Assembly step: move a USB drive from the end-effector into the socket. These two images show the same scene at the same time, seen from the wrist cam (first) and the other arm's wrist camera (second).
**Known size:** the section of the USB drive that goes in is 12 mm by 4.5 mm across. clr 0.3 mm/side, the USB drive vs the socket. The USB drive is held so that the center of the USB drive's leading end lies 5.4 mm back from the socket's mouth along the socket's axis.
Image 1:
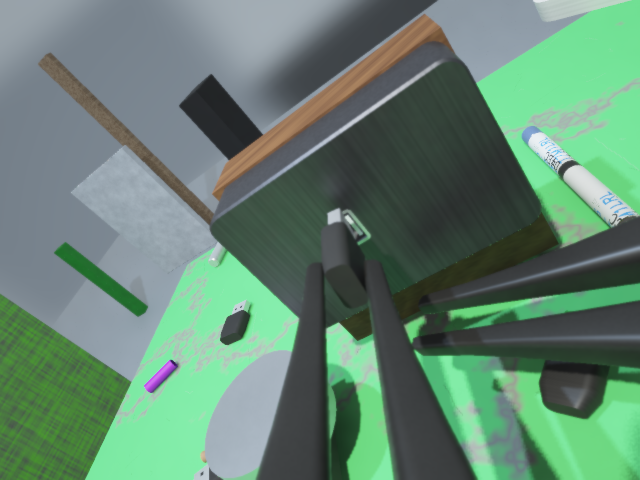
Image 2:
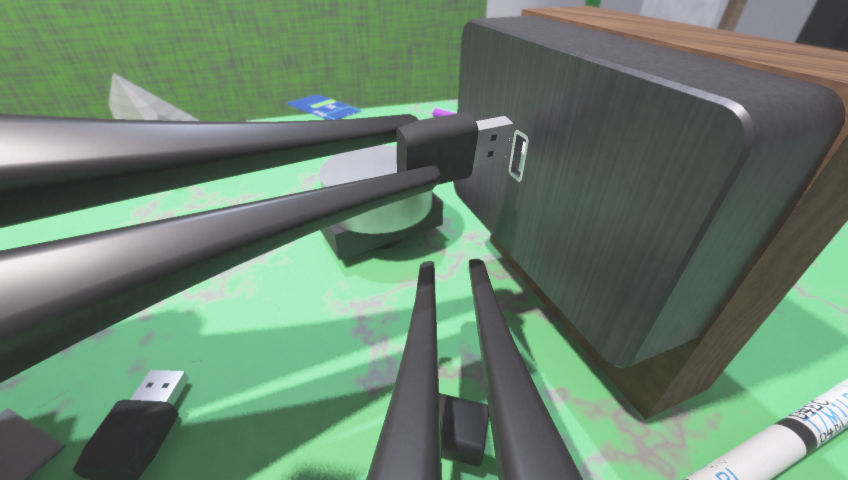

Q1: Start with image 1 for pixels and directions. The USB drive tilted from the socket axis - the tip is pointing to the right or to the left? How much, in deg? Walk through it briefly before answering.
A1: Tip at x=341, y=223
30 mm back along its center line: x=347, y=282
If it were straight, that would be at x=343, y=281
The difference has a component of 3.1 px to the right
At about 3.58 px/mm, that's 3.1 / 3.58 = 0.9 mm
Its tail end leans asin(0.9 / 30) = 2° that way, so its tip points to the left
Answer: 2 degrees left

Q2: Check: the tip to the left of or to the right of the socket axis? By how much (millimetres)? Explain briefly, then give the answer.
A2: Tip at x=341, y=223, socket at x=352, y=228
Gap along the axis ≈ 5.4 mm
Pushed straight in, it lands at x=341, y=215
Its miss has a component of 10.2 px to the left
Scale that way ≈ 2.88 px/mm
Offset = 10.2 / 2.88 = 3.5 mm
Answer: 3.5 mm left

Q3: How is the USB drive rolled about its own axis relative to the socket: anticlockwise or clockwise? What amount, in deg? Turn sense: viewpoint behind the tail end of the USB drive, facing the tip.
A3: 9 degrees clockwise

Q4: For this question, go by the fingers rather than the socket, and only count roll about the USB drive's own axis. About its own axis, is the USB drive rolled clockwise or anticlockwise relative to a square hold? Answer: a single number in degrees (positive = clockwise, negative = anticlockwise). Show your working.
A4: Across its tip, its midline runs from x=335, y=226 to x=347, y=221
Square in the fingers, that would run from x=334, y=224 to x=348, y=223
So it's rolled about 24° anticlockwise
Answer: -24

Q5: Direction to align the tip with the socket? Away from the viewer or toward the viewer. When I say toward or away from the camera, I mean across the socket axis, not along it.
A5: Away

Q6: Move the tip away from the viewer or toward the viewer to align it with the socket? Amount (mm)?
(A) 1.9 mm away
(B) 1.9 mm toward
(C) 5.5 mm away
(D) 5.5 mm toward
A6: C
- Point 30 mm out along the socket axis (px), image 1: x=356, y=283
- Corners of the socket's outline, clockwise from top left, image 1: x=335, y=219, x=347, y=211, x=367, y=236, x=356, y=243
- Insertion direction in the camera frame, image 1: [0.03, -0.57, 0.82]
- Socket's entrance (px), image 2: x=518, y=156
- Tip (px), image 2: x=505, y=138
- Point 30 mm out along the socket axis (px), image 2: x=426, y=173
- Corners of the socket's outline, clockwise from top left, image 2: x=516, y=133, x=526, y=139, x=519, y=178, x=510, y=171
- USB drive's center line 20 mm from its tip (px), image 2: x=442, y=151
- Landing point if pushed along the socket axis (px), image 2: x=521, y=135
